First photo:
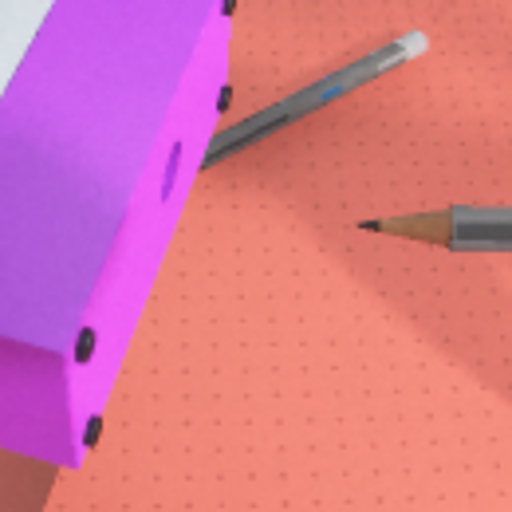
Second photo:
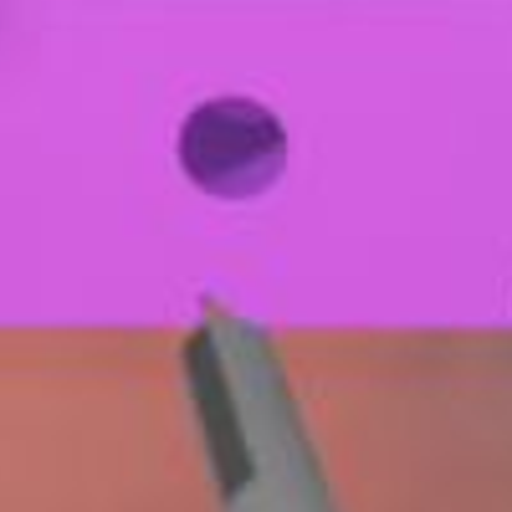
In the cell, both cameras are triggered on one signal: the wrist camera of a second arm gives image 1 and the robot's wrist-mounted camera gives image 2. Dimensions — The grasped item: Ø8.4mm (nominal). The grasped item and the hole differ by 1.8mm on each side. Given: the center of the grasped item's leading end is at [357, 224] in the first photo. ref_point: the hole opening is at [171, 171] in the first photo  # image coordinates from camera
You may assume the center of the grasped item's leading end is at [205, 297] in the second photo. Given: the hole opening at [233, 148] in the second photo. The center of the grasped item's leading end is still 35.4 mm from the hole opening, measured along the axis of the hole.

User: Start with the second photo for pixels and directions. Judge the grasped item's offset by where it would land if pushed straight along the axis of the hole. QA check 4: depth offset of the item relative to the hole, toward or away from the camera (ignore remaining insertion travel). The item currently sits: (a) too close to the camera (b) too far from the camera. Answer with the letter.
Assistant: b
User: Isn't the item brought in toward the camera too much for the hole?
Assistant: No
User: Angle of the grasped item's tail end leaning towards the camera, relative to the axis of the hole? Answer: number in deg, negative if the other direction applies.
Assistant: 7
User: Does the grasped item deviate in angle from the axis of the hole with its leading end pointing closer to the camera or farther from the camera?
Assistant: Farther
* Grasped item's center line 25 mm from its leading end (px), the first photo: [493, 229]
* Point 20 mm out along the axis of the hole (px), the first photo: [276, 197]
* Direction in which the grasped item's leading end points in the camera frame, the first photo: [-0.99, -0.04, 0.11]
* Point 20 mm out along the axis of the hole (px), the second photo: [218, 215]
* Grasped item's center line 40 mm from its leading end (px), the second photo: [260, 464]
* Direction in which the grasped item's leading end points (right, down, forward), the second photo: [-0.19, -0.35, 0.92]
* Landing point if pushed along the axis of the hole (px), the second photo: [232, 168]
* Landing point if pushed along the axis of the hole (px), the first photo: [170, 179]
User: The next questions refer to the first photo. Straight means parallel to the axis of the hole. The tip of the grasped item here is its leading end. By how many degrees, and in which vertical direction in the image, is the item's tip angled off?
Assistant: 11° down
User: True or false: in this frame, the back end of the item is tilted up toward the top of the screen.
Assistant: True
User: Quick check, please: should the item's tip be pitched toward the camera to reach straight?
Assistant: No
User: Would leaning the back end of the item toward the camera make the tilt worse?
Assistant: No
